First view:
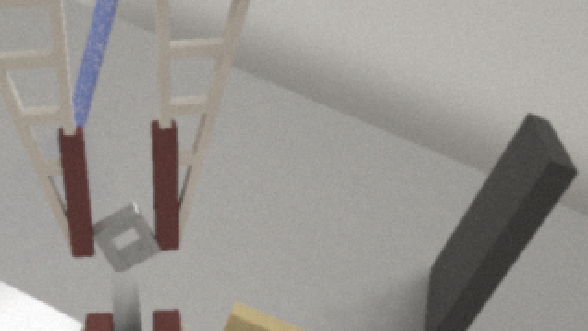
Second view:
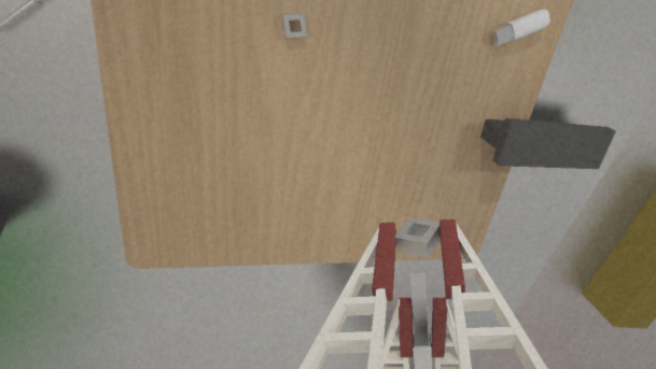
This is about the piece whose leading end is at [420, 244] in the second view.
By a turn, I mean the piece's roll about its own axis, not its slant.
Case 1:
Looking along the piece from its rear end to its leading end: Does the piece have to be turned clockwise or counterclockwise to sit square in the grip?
counterclockwise
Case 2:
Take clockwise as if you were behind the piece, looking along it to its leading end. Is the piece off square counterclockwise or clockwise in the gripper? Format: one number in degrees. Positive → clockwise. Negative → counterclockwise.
+25
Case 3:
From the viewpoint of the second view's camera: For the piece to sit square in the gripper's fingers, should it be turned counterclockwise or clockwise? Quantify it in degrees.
counterclockwise, 25°
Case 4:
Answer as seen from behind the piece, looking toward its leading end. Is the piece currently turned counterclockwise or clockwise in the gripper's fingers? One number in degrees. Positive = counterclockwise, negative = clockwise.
-25
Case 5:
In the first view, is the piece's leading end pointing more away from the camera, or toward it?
toward
